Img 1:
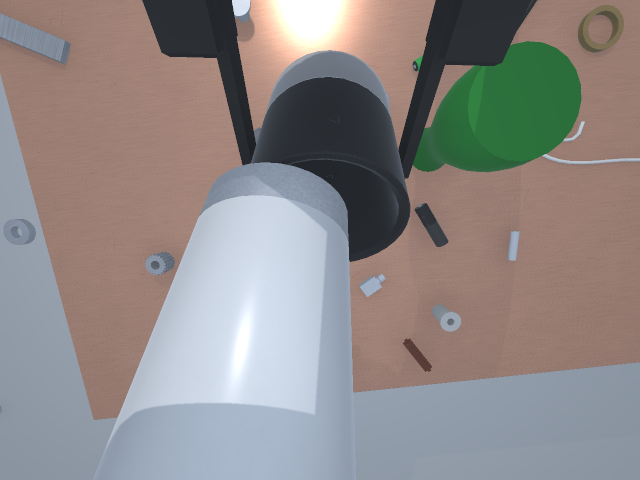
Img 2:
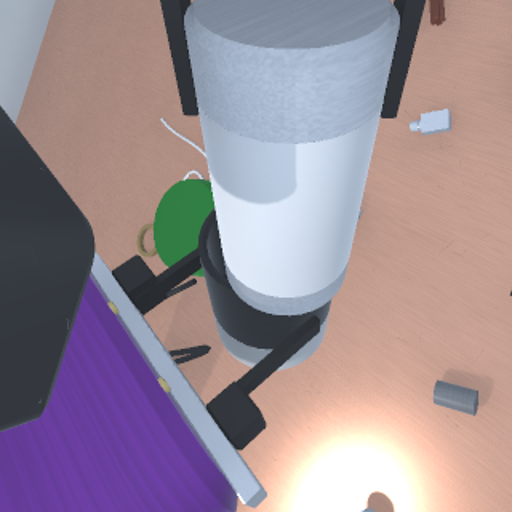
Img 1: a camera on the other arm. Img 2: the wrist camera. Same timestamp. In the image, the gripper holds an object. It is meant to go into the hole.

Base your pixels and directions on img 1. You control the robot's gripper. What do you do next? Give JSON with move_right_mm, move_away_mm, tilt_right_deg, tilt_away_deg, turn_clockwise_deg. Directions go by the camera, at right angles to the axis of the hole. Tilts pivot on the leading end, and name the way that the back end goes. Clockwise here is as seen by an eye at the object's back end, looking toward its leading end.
{"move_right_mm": 13.5, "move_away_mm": 2.5, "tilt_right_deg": 0, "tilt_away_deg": 0, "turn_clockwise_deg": 0}
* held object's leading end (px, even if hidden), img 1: (280, 213)
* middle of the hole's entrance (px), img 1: (324, 222)
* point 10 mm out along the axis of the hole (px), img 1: (323, 250)
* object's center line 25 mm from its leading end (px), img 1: (266, 292)
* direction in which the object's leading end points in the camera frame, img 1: [0.04, -0.81, 0.58]
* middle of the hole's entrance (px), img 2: (269, 236)
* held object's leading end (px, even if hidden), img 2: (285, 265)
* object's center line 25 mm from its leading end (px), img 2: (286, 215)
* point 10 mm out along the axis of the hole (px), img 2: (269, 217)
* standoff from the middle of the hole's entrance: 0.1 mm
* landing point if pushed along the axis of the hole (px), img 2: (285, 265)
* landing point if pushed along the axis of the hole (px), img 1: (280, 212)
